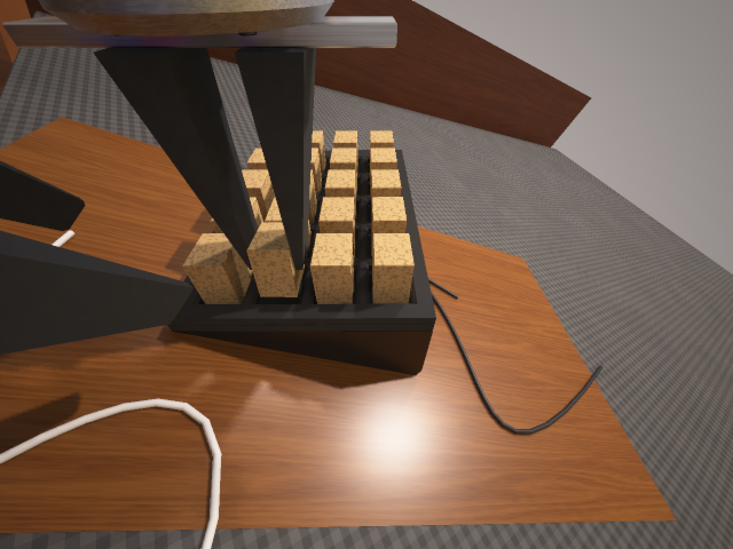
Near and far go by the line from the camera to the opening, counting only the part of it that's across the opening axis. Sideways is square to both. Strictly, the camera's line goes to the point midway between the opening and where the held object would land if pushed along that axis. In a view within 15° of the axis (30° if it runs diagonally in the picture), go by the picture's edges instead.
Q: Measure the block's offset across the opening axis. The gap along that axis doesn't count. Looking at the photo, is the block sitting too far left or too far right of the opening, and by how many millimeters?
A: Too far right, 1 mm
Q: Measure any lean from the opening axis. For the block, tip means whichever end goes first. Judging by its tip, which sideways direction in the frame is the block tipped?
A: Left
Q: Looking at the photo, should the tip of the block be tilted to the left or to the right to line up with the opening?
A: To the right.
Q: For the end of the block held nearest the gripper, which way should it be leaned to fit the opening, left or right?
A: left
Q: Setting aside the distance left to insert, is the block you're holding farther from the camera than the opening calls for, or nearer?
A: Nearer
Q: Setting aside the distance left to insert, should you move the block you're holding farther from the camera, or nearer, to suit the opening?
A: Farther
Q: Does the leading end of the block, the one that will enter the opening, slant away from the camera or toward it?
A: toward
